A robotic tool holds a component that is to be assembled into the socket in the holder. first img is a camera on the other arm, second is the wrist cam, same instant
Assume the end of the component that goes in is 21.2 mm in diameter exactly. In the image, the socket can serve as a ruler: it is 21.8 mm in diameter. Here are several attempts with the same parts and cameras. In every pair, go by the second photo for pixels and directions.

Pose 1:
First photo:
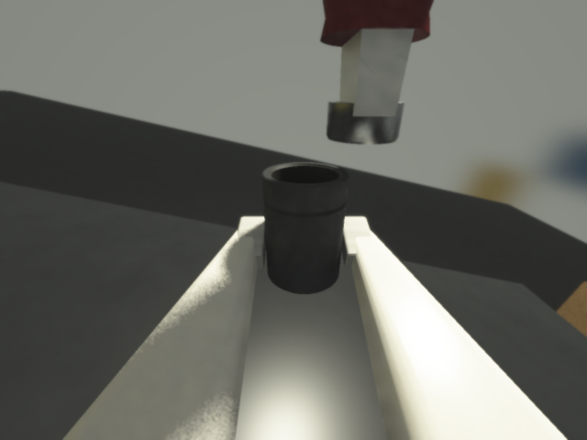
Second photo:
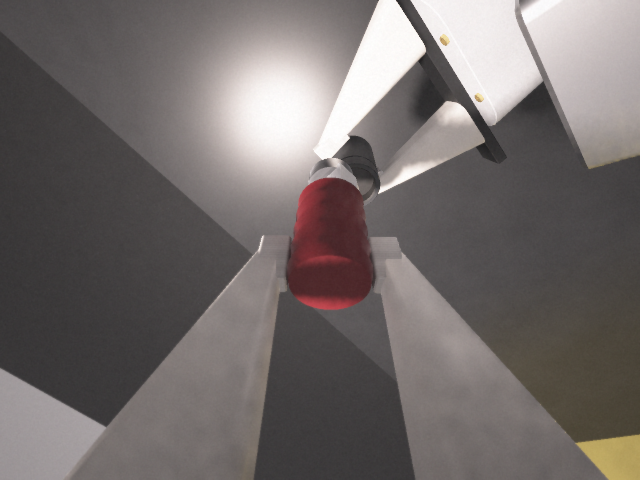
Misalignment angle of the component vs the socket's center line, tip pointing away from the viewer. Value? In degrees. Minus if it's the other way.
0.0
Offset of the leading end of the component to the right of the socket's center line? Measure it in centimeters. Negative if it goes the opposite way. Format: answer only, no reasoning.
-1.15
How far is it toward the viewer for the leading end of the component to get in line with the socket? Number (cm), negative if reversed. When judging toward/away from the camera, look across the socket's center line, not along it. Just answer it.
-1.24
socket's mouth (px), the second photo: (354, 187)
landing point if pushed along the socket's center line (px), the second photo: (331, 167)

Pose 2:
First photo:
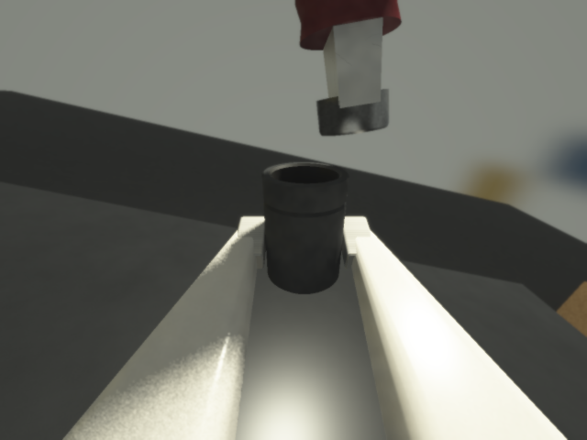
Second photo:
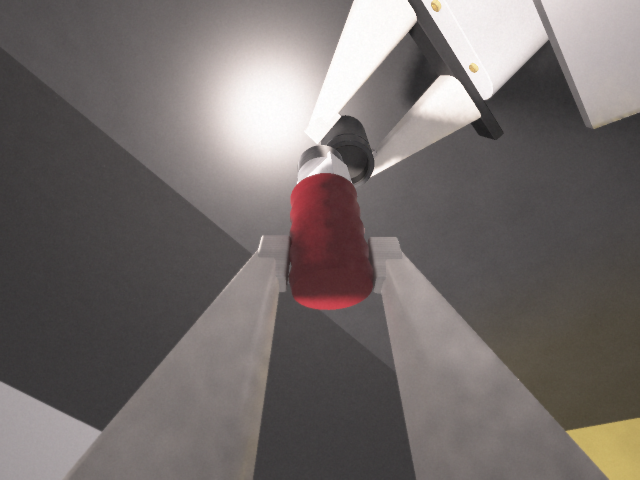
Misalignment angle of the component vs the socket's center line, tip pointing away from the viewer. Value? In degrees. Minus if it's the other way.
-8.8
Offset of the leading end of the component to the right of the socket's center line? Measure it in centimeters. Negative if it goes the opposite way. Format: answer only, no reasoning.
-1.31
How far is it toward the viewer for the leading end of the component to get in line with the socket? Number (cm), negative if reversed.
-0.85
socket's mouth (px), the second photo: (347, 167)
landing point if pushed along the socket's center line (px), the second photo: (320, 153)

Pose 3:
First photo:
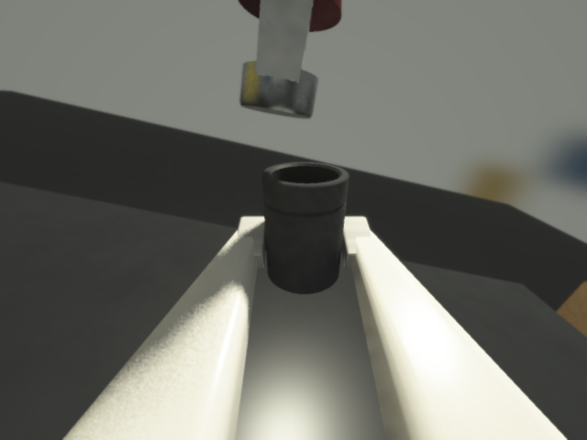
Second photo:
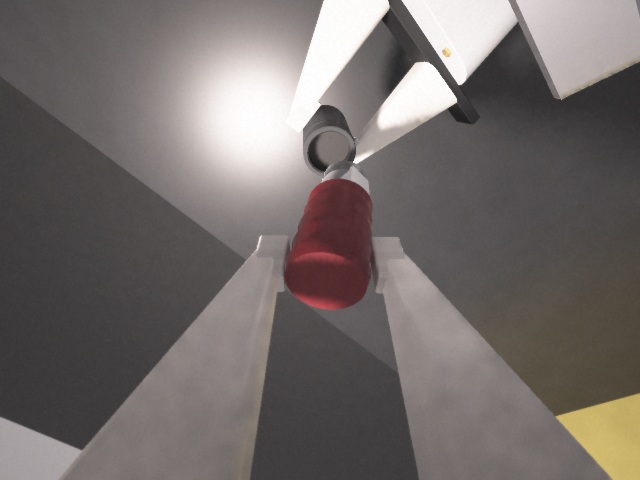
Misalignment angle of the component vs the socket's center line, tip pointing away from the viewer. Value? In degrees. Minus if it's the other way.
+3.6
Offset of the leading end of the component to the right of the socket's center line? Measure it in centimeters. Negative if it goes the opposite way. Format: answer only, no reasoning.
+0.44
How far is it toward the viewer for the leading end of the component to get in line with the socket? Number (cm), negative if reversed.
+0.76
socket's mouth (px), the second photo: (329, 153)
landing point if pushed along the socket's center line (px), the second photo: (340, 164)

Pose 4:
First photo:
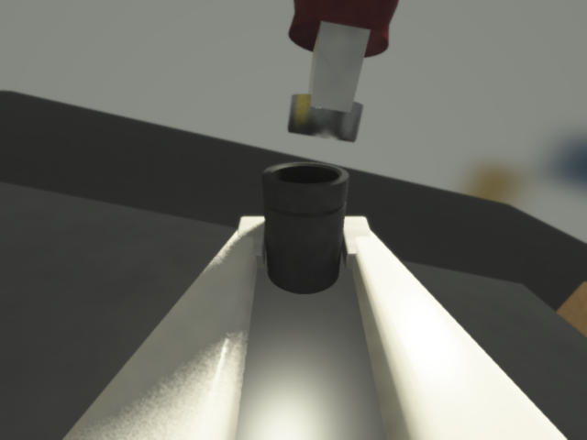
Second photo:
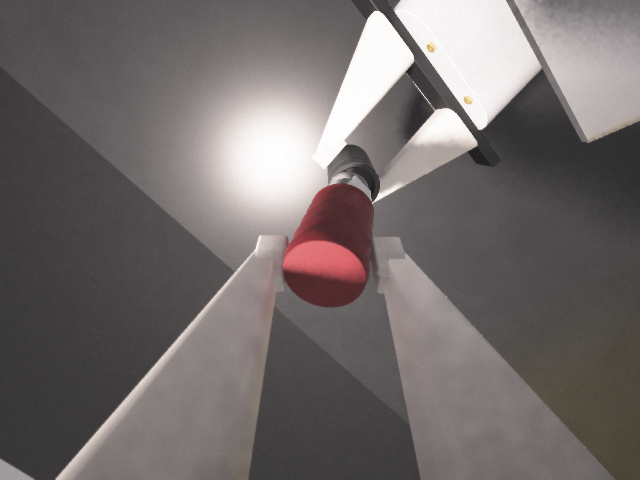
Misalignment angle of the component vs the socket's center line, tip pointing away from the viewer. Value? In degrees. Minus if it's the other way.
+3.4
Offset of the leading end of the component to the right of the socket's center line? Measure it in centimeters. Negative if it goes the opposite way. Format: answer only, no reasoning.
-0.36
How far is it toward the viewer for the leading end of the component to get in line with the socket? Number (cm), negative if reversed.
-0.34
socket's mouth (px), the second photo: (354, 188)
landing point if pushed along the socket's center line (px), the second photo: (346, 184)
